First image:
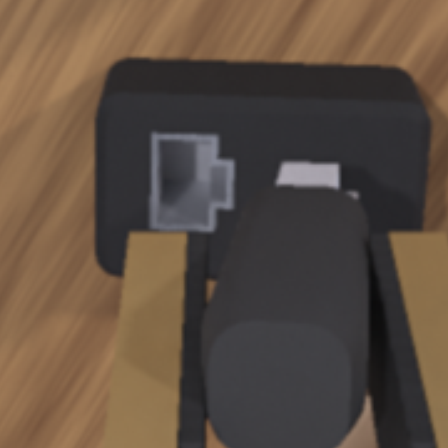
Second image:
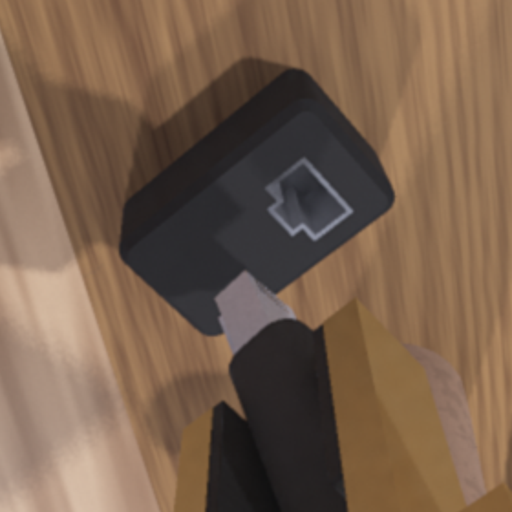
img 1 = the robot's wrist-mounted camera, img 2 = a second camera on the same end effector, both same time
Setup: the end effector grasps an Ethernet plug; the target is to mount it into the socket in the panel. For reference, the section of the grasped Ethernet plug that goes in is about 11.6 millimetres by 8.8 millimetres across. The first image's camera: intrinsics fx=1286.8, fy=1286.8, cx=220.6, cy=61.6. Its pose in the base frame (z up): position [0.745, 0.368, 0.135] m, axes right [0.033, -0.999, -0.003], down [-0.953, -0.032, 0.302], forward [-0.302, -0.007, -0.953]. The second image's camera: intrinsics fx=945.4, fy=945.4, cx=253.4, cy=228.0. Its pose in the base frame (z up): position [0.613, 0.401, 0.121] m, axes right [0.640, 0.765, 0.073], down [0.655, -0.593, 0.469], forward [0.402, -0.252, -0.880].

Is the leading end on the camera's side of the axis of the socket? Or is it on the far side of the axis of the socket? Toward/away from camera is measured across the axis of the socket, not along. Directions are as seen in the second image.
Far side
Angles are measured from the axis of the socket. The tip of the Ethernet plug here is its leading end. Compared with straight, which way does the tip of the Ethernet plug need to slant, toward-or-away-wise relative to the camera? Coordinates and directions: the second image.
Away from the camera
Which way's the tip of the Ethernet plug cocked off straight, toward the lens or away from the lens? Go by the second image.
Toward
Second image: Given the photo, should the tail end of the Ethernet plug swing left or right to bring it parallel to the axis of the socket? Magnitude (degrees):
Left, 10°
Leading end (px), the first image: [309, 210]
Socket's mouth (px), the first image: [183, 182]
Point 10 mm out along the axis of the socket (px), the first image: [181, 215]
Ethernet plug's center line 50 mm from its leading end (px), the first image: [282, 369]
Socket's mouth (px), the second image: [309, 199]
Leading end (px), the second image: [253, 302]
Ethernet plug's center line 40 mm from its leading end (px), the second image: [336, 482]
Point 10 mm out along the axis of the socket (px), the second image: [317, 227]
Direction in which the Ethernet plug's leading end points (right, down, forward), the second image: [-0.26, -0.49, 0.83]
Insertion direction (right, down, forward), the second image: [-0.07, -0.47, 0.88]
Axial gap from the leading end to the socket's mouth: 12.7 mm
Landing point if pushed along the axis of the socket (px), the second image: [247, 262]
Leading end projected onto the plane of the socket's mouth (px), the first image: [303, 170]
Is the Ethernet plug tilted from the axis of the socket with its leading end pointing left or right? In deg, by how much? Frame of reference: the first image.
Right, 6°
